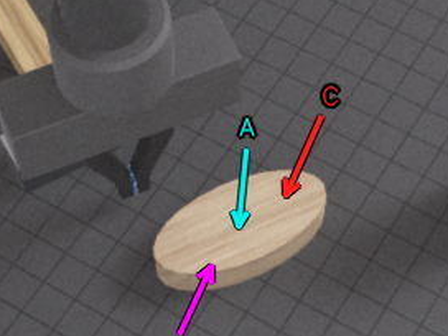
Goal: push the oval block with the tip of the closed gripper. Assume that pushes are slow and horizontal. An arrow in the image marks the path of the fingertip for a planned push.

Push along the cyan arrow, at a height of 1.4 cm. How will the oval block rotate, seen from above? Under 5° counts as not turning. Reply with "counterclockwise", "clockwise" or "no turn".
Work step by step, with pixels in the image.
The push goes from [246, 150] to [238, 226].
In the image, it goes mostly down.
The center of mass is at [240, 230].
The push's line passes through the center of mass.
Pushing down, through the center of mass, slides it with almost no turn.
Answer: no turn
